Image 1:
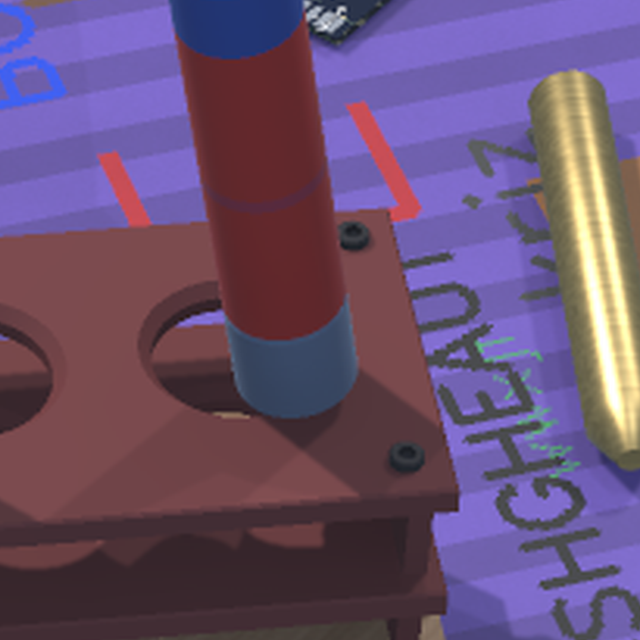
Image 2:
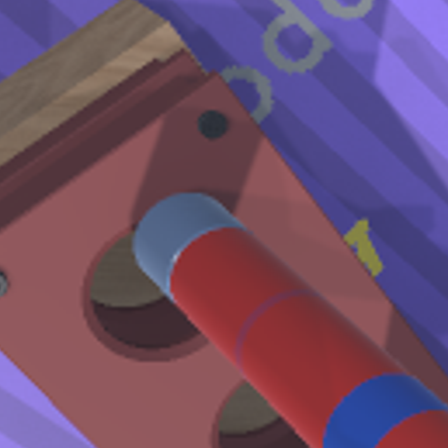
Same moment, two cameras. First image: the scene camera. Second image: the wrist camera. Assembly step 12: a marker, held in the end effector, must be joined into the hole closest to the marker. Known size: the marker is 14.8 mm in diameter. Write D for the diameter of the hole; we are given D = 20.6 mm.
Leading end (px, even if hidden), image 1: [297, 376]
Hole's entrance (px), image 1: [236, 347]
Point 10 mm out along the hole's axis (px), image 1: [240, 287]
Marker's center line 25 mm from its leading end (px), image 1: [274, 235]
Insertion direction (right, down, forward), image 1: [0.00, 0.68, 0.73]
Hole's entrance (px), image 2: [164, 290]
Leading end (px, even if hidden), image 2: [179, 235]
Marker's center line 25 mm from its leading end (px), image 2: [250, 303]
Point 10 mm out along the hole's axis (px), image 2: [180, 311]
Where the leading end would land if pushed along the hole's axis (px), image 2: [177, 232]
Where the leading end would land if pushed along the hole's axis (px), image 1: [296, 384]
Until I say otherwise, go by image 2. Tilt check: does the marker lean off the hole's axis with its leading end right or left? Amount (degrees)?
7° left
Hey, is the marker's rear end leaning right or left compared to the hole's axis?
Right
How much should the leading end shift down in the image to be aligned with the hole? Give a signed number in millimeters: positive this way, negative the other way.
8.9
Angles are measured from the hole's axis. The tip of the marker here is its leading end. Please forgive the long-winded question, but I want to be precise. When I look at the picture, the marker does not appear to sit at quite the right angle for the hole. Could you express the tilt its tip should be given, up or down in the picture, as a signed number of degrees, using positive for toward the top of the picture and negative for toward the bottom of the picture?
-7°
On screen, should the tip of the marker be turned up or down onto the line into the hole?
down
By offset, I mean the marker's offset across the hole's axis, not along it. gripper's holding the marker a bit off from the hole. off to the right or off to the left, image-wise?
to the right
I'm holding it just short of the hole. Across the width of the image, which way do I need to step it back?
To the left.
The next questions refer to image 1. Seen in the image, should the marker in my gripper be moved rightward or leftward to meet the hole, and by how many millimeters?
Leftward, 7.6 mm
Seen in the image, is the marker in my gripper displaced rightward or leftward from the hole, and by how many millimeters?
Rightward, 7.6 mm
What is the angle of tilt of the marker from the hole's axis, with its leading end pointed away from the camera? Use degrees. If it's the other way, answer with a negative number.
4
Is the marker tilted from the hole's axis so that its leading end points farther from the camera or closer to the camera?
Farther
